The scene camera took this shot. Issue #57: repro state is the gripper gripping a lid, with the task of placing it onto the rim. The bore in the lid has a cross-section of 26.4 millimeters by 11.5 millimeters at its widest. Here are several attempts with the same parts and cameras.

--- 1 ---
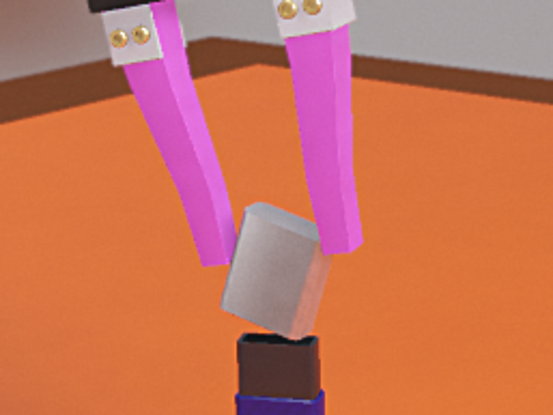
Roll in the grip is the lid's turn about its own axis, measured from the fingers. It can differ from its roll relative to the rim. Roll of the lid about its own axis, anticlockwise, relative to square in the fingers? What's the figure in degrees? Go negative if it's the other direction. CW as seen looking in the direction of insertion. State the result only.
+1
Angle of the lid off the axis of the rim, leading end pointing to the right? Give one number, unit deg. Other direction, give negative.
-16
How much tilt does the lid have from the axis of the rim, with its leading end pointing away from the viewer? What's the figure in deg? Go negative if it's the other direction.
+5
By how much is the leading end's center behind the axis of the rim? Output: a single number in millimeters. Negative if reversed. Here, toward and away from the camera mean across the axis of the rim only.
+2.7
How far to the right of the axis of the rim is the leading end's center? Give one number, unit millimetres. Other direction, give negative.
-3.8
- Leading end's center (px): [265, 319]

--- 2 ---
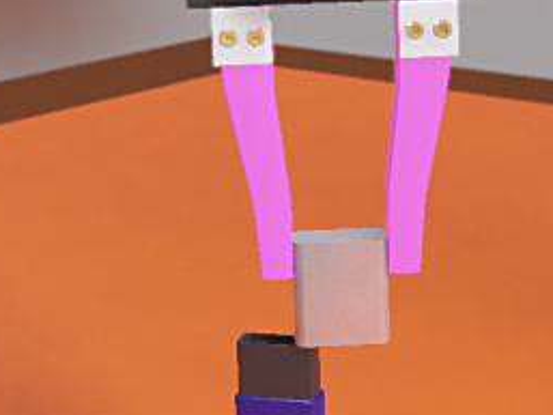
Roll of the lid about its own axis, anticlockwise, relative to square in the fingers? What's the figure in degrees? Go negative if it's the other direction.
+1
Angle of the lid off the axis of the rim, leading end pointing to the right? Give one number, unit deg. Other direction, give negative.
0
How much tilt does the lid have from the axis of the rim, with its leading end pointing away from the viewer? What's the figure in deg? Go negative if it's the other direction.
0
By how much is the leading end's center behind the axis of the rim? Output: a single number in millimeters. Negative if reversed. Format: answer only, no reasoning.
-1.6
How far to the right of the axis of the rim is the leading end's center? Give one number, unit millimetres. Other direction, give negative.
+19.7
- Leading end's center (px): [341, 338]

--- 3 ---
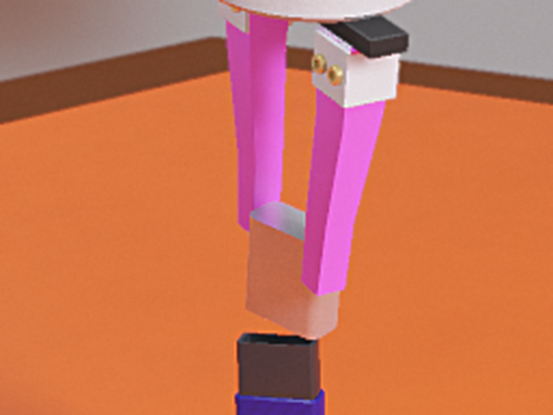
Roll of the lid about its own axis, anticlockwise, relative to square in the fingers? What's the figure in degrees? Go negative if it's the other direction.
+21
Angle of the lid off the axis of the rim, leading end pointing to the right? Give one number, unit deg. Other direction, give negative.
-5
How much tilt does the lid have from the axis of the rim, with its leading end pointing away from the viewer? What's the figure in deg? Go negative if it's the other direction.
+14
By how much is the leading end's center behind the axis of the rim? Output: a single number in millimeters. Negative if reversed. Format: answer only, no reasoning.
+1.3
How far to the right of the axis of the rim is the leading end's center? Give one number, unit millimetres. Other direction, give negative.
+4.2
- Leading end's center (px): [290, 316]

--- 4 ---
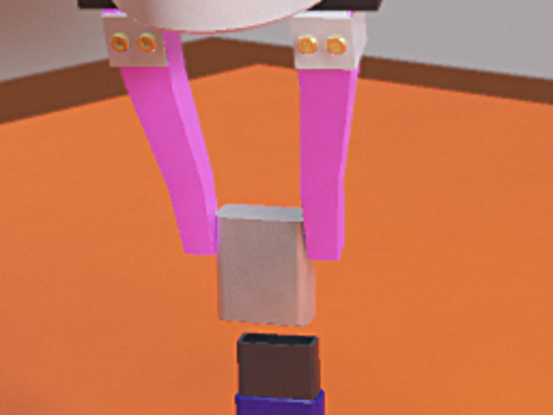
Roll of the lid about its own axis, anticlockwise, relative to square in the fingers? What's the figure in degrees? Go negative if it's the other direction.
0
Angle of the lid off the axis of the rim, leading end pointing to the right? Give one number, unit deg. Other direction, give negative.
-1
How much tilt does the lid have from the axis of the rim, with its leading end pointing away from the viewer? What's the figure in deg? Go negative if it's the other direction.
+2
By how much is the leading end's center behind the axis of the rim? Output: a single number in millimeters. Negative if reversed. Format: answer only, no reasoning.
-5.1
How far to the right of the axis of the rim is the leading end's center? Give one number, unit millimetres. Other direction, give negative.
-3.2
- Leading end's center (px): [266, 316]

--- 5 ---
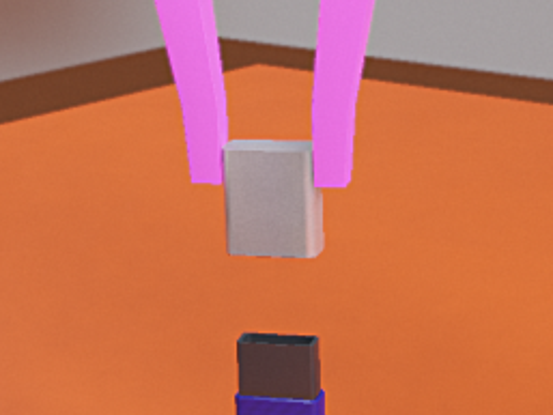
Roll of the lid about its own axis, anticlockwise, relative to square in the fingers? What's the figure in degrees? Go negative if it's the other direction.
0
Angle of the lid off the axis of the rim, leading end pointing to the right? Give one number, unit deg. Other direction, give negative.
0
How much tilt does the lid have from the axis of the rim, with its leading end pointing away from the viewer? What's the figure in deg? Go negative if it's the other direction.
0
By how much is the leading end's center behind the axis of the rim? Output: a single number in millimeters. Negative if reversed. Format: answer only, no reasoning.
0.0
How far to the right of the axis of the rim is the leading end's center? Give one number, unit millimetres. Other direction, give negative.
0.0
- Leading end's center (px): [274, 250]

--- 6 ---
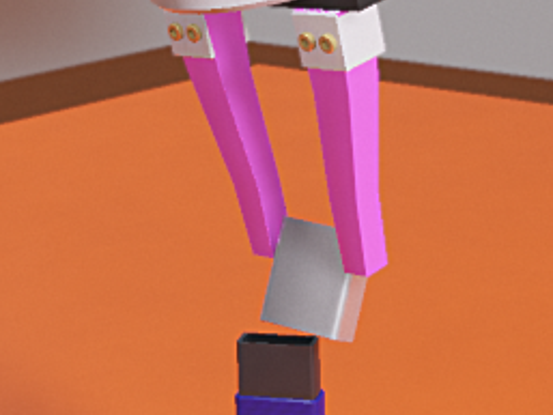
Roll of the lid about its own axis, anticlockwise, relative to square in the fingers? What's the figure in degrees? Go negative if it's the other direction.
+11
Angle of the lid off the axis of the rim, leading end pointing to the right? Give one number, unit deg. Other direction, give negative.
-15
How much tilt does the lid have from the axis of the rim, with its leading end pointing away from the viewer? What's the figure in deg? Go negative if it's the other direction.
-16
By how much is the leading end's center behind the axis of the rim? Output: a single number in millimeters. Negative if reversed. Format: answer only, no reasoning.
-5.9
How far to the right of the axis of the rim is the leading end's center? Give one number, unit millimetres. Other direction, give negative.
+8.6
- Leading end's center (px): [305, 331]

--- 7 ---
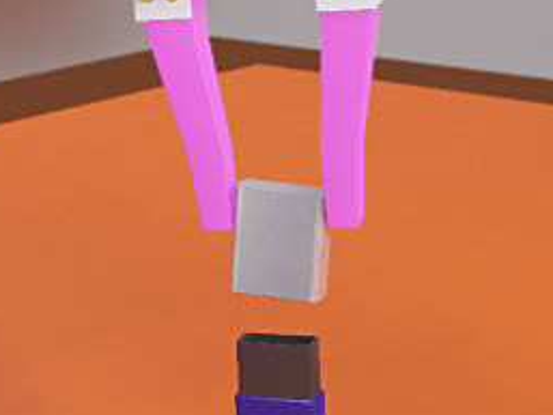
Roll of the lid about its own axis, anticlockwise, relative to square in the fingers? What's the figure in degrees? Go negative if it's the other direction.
+1
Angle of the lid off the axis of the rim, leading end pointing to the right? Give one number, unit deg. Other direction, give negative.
-6
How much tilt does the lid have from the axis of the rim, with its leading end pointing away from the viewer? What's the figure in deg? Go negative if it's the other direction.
-4
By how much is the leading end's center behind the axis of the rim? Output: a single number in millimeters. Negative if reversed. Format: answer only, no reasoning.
+2.0
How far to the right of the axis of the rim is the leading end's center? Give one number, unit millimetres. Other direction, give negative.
+0.4
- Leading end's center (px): [277, 292]

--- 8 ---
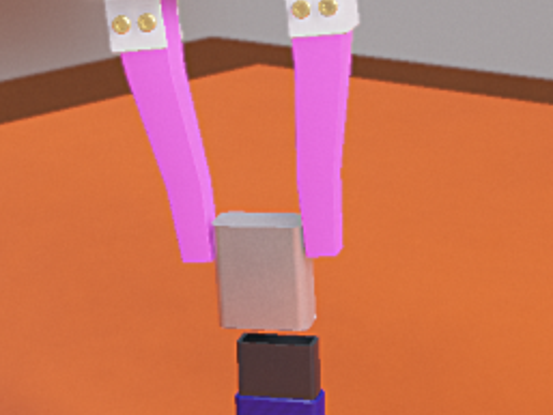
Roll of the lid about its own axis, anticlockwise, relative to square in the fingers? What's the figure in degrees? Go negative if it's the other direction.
0
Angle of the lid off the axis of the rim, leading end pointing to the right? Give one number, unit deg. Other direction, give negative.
+1
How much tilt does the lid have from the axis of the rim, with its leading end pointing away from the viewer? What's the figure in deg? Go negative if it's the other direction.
+2
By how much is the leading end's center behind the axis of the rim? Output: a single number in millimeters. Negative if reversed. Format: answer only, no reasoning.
-2.5
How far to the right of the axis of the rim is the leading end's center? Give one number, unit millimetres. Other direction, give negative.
-3.1
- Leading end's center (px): [267, 322]
